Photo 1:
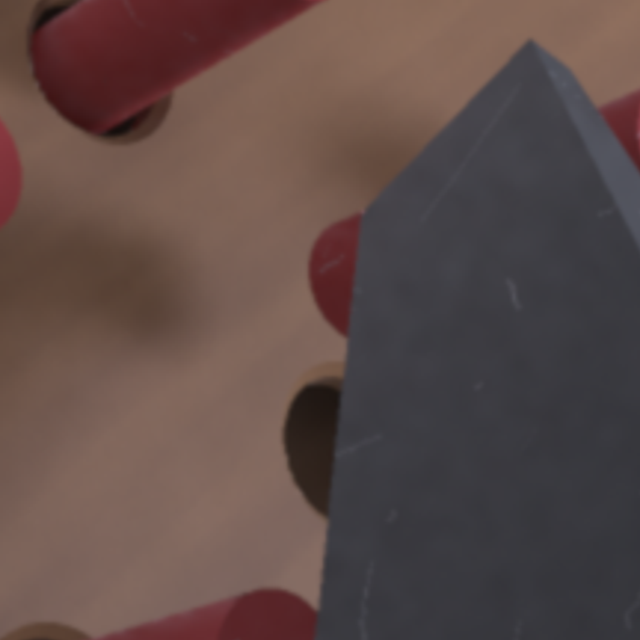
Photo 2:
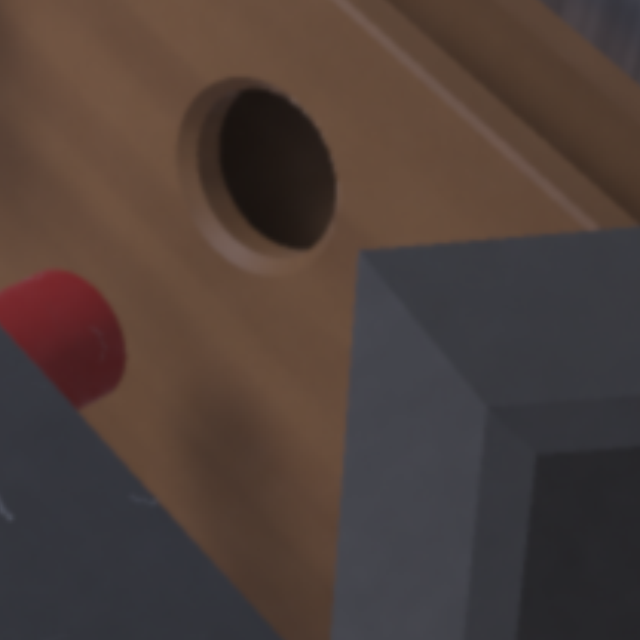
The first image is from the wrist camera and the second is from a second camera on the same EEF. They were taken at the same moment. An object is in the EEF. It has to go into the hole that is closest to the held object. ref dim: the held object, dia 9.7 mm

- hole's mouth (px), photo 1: (351, 448)
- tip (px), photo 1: (361, 281)
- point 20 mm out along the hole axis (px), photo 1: (527, 385)
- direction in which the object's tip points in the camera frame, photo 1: [-0.49, 0.32, 0.81]
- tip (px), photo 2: (70, 334)
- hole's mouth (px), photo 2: (254, 177)
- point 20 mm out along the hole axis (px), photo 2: (36, 252)
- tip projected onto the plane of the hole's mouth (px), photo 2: (185, 292)
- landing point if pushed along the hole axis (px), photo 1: (271, 321)
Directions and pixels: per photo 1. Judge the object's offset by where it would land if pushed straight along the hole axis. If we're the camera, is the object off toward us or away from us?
toward us
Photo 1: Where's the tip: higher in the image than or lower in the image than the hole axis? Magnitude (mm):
higher, 11.5 mm
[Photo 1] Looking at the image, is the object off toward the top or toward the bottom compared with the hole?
It's off toward the top of the image.
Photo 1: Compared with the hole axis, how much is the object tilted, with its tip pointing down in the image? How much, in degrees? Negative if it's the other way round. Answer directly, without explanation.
-2
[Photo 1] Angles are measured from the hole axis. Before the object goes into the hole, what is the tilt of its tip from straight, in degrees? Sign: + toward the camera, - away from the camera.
-5°
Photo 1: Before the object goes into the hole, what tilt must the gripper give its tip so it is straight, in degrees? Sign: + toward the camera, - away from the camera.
+5°
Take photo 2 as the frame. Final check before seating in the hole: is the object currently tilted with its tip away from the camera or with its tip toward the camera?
It is tilted with its tip 3° away from the camera.
